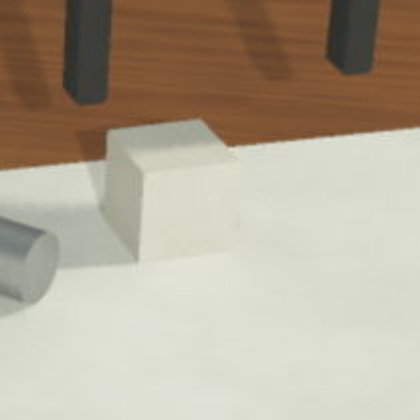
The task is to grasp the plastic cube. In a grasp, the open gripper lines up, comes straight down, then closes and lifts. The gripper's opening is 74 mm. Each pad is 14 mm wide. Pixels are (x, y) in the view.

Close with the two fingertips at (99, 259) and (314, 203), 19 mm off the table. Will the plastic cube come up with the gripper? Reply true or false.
false
